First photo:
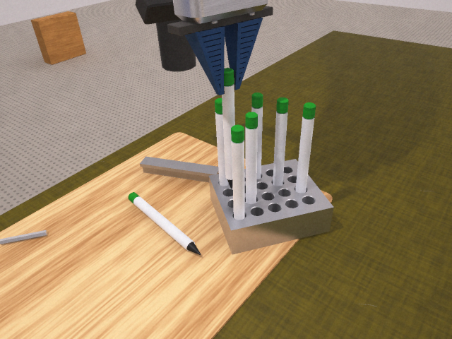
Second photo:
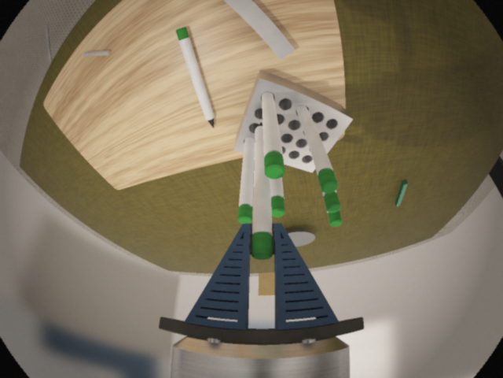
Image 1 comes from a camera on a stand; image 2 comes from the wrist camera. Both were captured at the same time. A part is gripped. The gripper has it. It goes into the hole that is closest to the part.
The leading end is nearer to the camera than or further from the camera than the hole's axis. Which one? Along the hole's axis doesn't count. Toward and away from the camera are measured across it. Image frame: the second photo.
Further

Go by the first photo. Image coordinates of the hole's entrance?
[228, 192]

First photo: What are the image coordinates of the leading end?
[231, 188]

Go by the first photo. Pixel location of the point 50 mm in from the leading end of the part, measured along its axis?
[229, 145]

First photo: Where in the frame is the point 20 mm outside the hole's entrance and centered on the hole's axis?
[228, 176]

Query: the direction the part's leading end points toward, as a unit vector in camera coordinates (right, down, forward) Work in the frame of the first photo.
[0.04, 0.81, 0.58]

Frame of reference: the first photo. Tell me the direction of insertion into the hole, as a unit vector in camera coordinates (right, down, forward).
[0.04, 0.81, 0.58]

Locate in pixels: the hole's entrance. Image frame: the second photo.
[261, 114]

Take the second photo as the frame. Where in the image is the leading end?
[261, 122]

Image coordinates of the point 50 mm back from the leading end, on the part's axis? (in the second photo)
[261, 157]

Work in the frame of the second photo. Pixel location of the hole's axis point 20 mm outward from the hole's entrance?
[261, 124]

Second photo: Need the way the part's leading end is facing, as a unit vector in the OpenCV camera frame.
[0.03, -0.78, 0.62]

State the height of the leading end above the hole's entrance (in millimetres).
8 mm

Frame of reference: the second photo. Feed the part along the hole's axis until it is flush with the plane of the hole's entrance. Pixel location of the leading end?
[260, 118]

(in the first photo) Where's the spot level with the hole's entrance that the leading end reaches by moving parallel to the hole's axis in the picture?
[231, 194]

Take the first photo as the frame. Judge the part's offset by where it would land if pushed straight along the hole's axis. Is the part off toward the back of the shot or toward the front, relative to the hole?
Toward the front

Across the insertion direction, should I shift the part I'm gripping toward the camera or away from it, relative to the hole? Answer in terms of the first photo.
I should shift it away from the camera.
